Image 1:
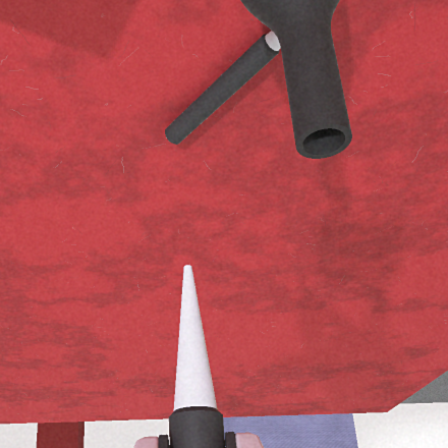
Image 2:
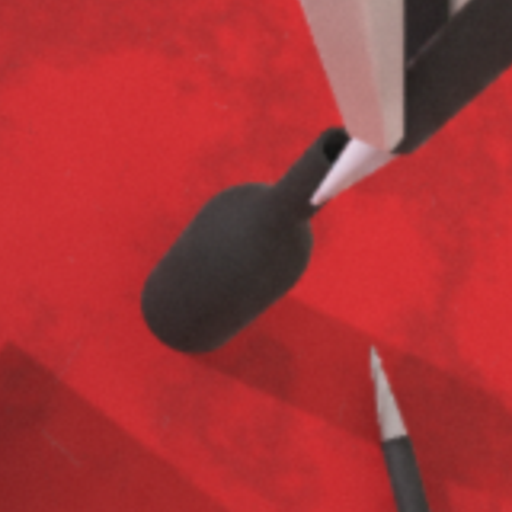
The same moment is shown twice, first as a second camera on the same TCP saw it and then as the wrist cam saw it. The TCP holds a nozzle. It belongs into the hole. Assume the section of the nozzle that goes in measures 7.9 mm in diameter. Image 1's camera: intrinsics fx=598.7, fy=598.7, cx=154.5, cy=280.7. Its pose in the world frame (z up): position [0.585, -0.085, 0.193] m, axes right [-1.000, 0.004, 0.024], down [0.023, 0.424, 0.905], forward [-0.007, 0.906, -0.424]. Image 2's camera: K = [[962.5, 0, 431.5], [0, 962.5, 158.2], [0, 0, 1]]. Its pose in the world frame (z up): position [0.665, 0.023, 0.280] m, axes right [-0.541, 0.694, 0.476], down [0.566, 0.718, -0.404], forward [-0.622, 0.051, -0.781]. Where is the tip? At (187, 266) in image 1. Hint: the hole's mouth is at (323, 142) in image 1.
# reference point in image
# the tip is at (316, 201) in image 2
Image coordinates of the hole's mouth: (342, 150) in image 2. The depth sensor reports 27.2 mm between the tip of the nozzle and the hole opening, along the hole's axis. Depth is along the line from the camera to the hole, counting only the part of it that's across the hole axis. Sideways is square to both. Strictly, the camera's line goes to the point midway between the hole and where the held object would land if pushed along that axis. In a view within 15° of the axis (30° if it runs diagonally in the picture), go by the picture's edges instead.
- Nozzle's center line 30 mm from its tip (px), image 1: (195, 416)
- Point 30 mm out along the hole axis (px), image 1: (346, 267)
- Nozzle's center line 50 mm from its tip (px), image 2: (463, 59)
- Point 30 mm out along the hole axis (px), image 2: (407, 85)
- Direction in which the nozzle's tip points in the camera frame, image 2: [-0.48, 0.40, 0.78]
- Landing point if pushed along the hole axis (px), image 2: (262, 253)
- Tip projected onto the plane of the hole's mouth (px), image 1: (182, 156)
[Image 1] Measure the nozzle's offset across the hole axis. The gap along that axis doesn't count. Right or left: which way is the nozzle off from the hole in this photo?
It's off to the left.
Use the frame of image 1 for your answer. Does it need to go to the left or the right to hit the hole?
right
